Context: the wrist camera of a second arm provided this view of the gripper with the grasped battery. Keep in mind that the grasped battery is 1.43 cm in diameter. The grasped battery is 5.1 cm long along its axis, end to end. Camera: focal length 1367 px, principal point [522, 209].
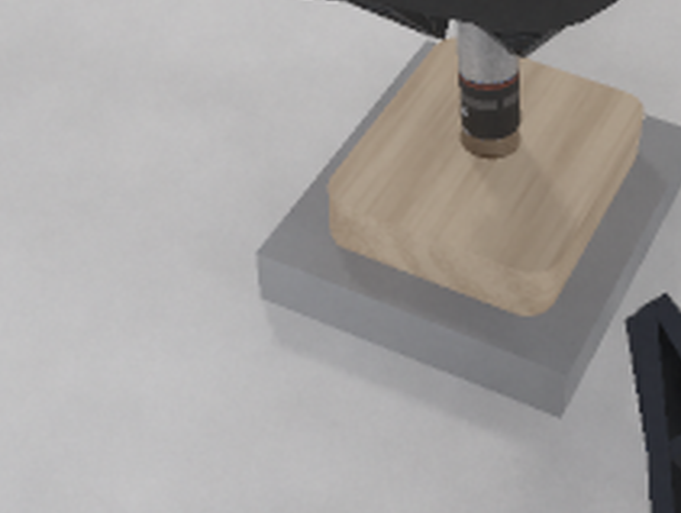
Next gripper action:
Swing the grasped battery's tail end 5° right and 6° closer to the camera, pivoting on its bottom. Shift the grasped battery 0.8 mm farther from the camera. Then slide it straight in.
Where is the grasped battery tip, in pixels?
[490, 123]
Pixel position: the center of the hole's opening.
[490, 137]
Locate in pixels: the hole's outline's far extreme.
[492, 117]
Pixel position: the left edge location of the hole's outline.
[459, 135]
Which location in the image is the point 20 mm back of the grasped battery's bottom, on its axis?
[488, 53]
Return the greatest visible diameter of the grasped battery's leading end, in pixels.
60 px
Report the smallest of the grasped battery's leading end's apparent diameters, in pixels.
35 px
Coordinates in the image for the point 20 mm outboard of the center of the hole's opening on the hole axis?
[495, 74]
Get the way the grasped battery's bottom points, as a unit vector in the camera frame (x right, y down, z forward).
[0.01, 0.76, 0.65]
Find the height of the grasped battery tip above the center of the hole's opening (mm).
5.5 mm
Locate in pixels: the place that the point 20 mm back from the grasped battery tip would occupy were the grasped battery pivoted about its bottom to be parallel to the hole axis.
[495, 58]
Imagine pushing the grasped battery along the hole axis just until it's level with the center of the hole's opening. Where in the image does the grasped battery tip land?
[489, 140]
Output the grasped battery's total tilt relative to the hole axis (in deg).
7°
